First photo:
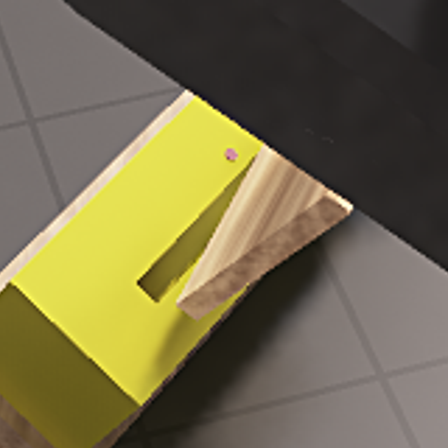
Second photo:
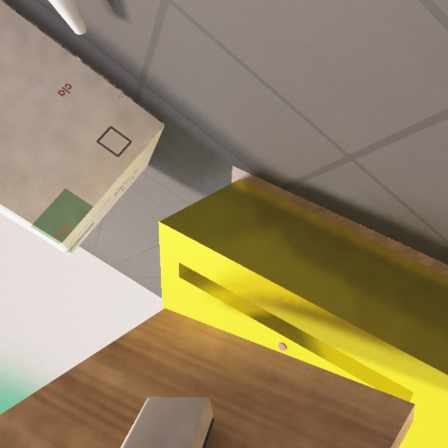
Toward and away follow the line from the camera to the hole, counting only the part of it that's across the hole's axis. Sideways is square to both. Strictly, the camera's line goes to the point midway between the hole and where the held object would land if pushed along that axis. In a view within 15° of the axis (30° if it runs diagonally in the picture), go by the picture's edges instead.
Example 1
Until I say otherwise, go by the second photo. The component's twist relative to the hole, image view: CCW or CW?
CCW
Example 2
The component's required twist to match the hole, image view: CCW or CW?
CW
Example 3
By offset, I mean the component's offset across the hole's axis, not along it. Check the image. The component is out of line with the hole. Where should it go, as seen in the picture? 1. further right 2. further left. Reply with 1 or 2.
2
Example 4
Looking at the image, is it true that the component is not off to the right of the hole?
No
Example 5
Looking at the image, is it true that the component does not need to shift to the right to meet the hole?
Yes
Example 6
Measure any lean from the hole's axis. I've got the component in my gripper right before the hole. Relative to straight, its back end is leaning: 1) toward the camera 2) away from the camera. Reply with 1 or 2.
1
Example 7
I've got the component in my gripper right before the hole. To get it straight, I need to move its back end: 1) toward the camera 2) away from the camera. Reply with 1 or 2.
2
